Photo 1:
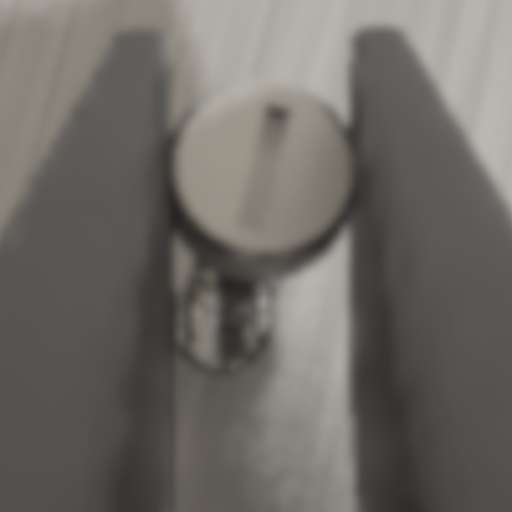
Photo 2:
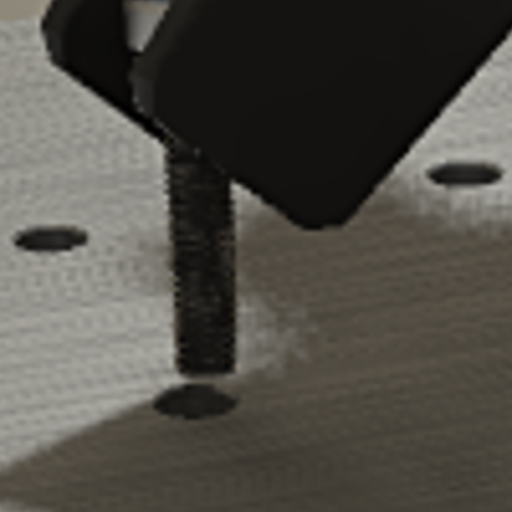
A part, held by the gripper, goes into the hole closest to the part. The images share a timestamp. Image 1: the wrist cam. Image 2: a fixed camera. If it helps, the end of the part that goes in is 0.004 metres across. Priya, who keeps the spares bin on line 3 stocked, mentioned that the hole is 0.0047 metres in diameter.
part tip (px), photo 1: (219, 328)
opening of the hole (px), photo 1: (219, 323)
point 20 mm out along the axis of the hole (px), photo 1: (226, 181)
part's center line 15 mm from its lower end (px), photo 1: (247, 227)
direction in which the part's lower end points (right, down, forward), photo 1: [-0.09, 0.33, 0.94]
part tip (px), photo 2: (206, 368)
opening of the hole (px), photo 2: (195, 401)
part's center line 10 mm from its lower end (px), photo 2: (199, 204)
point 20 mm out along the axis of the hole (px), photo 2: (191, 73)
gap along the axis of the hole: 0.19 cm
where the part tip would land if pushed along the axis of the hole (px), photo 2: (206, 398)
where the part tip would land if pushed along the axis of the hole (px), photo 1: (219, 339)
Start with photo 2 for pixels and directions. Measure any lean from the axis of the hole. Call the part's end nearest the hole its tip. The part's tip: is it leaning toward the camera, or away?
toward
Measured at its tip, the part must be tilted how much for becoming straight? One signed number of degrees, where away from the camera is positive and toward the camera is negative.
+3°
